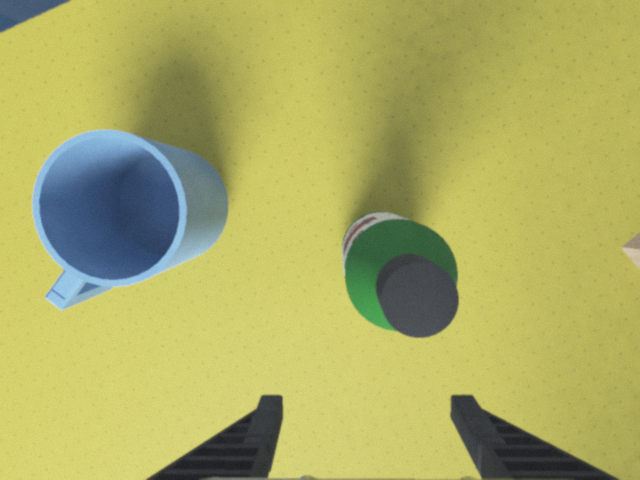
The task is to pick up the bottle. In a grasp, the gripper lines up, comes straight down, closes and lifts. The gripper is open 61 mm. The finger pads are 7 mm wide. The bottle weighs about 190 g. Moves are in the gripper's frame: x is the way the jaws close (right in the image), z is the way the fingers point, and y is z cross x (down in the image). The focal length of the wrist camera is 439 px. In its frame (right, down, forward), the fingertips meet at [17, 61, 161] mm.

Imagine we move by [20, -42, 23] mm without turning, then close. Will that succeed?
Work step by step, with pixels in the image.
Open fingertips: [335, 283] and [486, 281]
Their height above the table: 131 mm
Way in: clear.
The fingers overlap it by 21 mm from their tips.
Width at the pads: 27 mm
Once gripped, the pads press on it head-on.
Weight: about 190 g
Center of mass: [390, 262], 3 mm horizontally from the middle of where it's gripped
The pads can hold that.
Answer: Yes.
